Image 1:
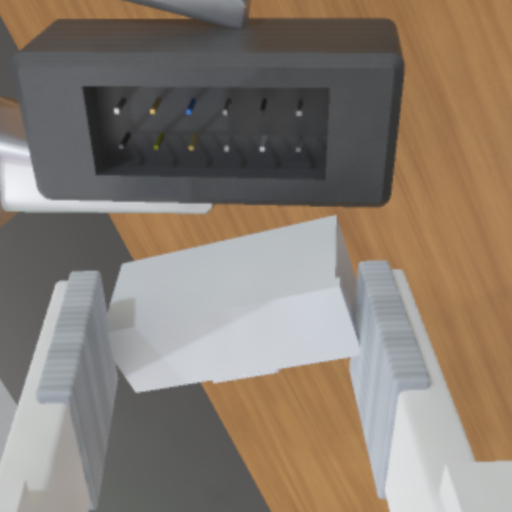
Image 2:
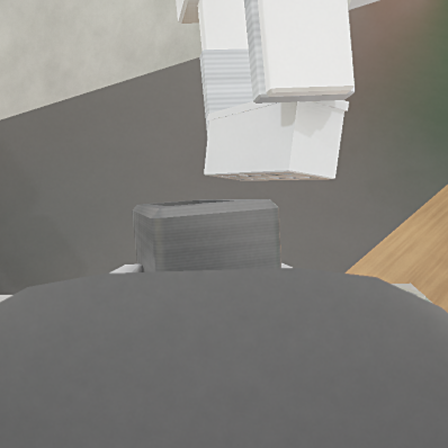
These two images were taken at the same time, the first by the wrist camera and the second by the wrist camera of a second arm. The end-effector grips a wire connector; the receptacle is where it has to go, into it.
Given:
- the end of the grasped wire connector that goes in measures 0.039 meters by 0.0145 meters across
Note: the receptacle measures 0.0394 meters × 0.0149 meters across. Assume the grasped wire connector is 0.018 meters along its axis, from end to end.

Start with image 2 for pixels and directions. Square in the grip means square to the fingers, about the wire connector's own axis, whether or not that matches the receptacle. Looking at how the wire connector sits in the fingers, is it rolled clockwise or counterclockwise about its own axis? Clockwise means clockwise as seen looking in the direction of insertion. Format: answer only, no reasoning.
counterclockwise
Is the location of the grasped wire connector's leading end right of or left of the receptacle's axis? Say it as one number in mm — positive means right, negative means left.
20.3
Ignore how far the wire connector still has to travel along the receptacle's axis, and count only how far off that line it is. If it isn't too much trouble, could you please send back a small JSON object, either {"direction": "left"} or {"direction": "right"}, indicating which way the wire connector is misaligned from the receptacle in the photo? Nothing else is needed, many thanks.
{"direction": "right"}
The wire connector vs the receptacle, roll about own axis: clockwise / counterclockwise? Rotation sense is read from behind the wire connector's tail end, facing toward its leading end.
counterclockwise
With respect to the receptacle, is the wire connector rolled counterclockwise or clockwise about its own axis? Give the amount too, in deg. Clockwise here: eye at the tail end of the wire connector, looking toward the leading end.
17° counterclockwise
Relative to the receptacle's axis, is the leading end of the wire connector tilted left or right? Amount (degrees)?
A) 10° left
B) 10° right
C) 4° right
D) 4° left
A
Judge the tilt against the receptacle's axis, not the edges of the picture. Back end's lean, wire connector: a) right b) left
a
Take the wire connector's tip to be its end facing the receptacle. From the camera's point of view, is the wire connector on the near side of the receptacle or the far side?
The far side.
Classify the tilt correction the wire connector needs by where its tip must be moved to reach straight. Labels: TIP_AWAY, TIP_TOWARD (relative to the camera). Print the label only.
TIP_AWAY
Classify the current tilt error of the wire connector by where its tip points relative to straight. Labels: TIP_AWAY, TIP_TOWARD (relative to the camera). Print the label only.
TIP_TOWARD
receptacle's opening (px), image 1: (206, 134)
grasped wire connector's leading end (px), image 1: (238, 271)
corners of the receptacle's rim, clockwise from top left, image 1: (82, 86), (329, 87), (325, 179), (95, 175)
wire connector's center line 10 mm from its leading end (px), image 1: (232, 310)
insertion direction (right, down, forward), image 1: [0.11, -0.63, 0.77]
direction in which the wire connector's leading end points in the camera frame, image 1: [0.09, -0.76, 0.64]
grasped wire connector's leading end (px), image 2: (262, 177)
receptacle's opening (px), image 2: (185, 202)
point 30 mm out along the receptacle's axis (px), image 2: (176, 77)
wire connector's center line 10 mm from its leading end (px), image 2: (266, 139)
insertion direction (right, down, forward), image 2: [0.07, 0.98, 0.17]
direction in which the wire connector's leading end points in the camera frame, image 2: [-0.10, 0.99, 0.13]
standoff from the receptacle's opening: 5.1 mm
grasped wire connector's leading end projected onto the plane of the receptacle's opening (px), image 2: (263, 196)
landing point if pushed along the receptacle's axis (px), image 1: (241, 256)
